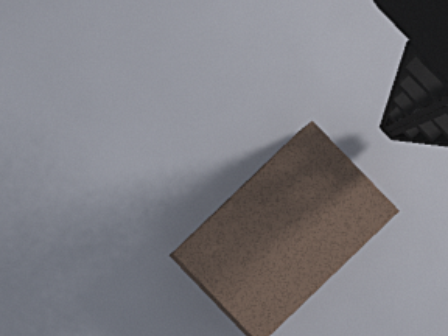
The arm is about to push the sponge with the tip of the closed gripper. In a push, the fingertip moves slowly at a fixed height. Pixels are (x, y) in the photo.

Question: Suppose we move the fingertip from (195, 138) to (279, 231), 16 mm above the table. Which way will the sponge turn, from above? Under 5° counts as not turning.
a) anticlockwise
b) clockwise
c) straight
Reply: c
